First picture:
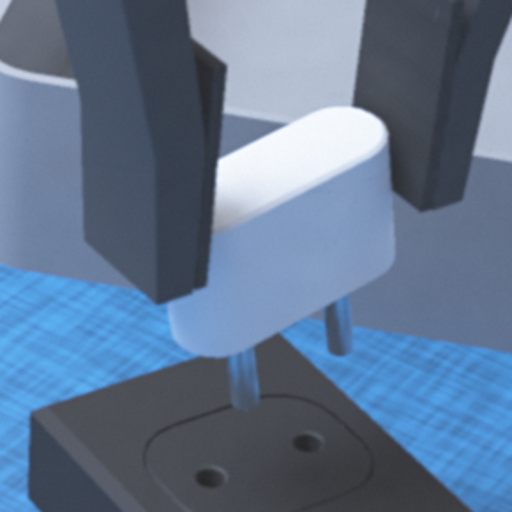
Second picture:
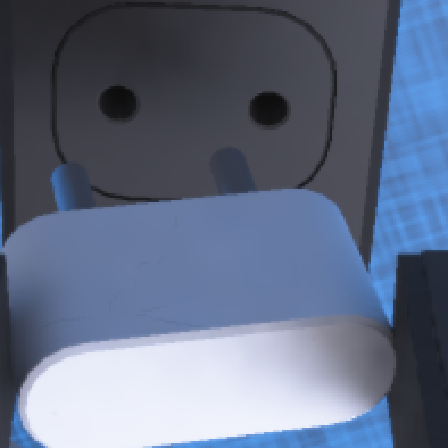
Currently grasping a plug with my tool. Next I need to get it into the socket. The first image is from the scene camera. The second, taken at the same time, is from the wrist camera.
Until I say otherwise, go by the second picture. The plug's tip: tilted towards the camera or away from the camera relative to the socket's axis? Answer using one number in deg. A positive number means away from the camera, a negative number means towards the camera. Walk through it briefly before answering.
If it were straight, the plug would be seen about 31° from end-on
It's seen about 34° from end-on
Its rear end leans 34 - 31 = 3° away from the camera, so its tip points towards the camera
So: -3
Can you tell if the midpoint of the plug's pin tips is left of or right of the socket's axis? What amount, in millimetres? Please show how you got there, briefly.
Tip at (148, 167), socket at (193, 107)
Gap along the axis ≈ 14.7 mm
Pushed straight in, it lands at (151, 107)
Its miss has a component of 42.0 px left
Scale that way ≈ 7.93 px/mm
Offset = 42.0 / 7.93 = 5.3 mm
So: Left, 5.3 mm
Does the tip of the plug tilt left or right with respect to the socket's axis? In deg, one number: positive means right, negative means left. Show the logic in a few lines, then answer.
Tip at (148, 167)
30 mm back along its center line: (193, 321)
If it were straight, that would be at (141, 315)
The difference has a component of 52.2 px right
At about 9.45 px/mm, that's 52.2 / 9.45 = 5.5 mm
Its rear end leans asin(5.5 / 30) = 11° that way, so its tip points left
So: -11
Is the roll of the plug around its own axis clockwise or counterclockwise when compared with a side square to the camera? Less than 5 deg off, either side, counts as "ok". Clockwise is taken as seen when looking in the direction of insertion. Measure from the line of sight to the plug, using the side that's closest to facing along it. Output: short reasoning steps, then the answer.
Across its tip, its midline runs from (51, 177) to (243, 158)
Square to the camera, that would run from (55, 195) to (241, 140)
So it's rolled about 13° clockwise
So: Clockwise
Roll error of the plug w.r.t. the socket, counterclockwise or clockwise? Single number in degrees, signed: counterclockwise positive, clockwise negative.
3
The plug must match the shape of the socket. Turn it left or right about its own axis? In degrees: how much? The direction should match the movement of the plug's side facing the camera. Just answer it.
Right, 3 deg
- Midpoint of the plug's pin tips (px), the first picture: (293, 376)
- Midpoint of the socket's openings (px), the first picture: (259, 458)
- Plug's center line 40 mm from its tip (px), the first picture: (272, 174)
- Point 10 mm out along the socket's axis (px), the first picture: (264, 410)
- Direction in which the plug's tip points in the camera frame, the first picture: [0.03, 0.74, 0.68]
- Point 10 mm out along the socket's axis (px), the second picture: (192, 147)
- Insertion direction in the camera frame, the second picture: [0.00, -0.57, 0.82]
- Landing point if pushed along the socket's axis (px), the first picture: (285, 448)
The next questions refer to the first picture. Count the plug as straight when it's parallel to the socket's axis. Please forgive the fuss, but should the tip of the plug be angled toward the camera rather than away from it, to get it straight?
Yes
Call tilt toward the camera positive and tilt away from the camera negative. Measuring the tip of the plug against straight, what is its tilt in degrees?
-5°
